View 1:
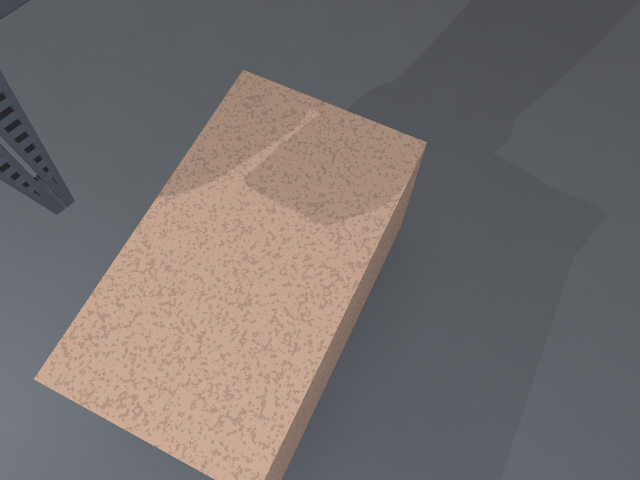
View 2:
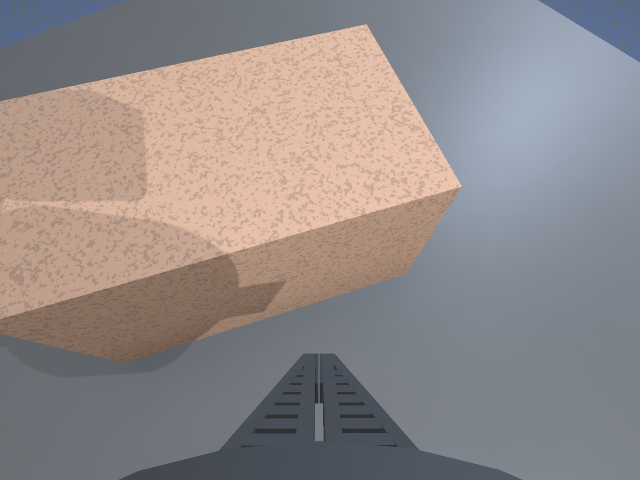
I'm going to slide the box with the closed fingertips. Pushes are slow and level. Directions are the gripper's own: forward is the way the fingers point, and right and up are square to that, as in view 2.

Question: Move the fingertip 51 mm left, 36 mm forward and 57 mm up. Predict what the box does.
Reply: It slides, and turns clockwise by about 20° (seen from above).

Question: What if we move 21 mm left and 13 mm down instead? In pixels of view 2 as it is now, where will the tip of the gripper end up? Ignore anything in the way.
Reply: (252, 401)

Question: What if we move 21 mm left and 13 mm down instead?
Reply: (253, 402)

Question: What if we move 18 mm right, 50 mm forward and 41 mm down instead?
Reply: (358, 396)

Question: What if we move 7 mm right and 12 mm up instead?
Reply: (343, 324)
